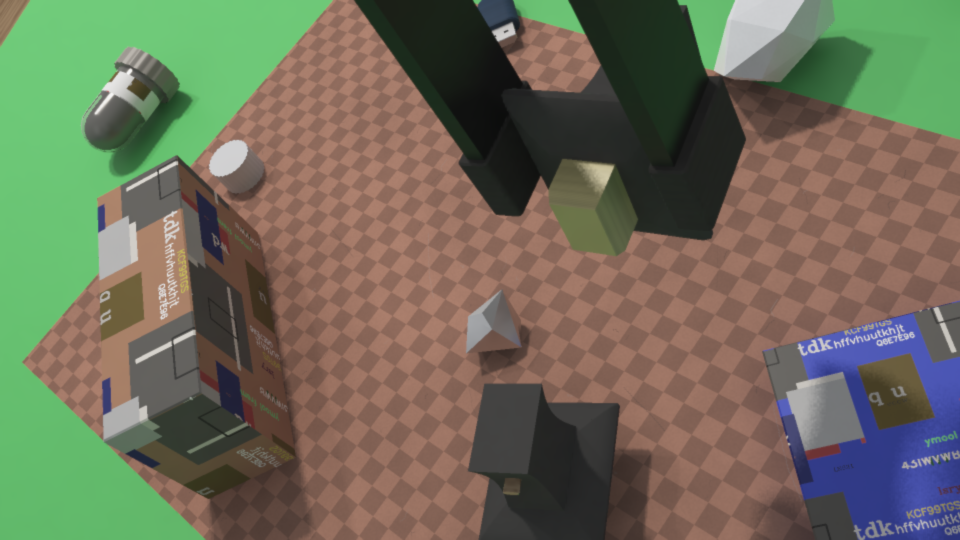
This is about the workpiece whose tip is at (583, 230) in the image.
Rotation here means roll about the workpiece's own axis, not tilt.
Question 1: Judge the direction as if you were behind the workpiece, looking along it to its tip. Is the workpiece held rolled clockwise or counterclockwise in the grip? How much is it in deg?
Counterclockwise, 6°

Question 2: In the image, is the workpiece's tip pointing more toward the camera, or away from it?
Toward

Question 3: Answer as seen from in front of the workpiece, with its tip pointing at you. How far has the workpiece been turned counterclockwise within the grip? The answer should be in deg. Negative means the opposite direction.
-6

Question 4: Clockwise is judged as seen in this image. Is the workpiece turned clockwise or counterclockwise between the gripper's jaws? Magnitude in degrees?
Clockwise, 6°

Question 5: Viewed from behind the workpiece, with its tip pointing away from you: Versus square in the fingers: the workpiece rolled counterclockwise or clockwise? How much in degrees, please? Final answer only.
Counterclockwise, 6°
